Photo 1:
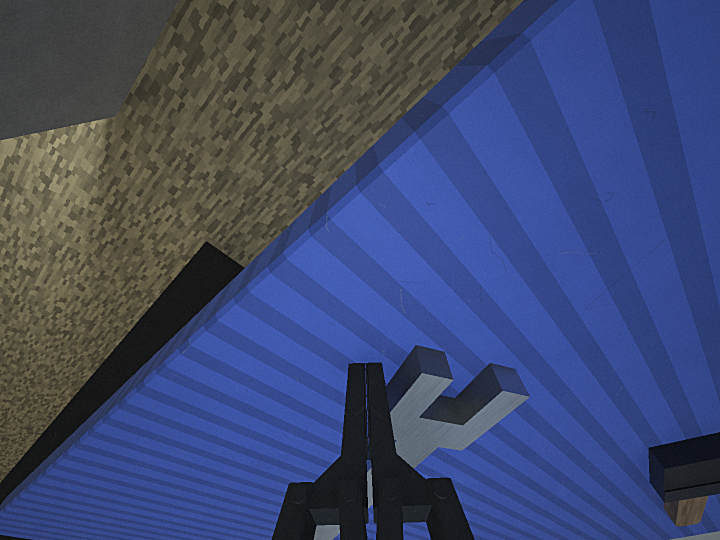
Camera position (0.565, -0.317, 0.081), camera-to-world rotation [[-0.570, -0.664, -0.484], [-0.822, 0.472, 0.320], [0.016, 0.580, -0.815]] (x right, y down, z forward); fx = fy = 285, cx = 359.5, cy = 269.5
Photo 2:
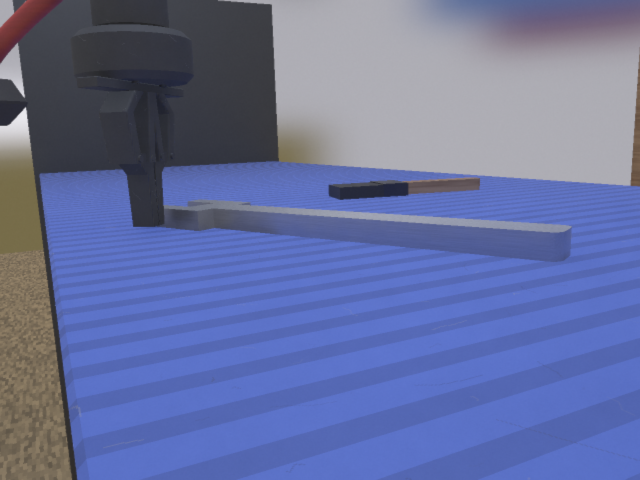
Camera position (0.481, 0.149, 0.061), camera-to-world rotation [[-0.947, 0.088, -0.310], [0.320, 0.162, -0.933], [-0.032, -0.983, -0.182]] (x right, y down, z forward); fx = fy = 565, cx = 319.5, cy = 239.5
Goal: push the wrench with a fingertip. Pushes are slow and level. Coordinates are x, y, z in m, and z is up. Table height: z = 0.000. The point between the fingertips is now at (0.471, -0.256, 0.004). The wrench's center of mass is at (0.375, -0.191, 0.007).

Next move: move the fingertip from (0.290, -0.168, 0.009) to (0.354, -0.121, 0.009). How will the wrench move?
It slides, and turns clockwise by about 15° (seen from above).
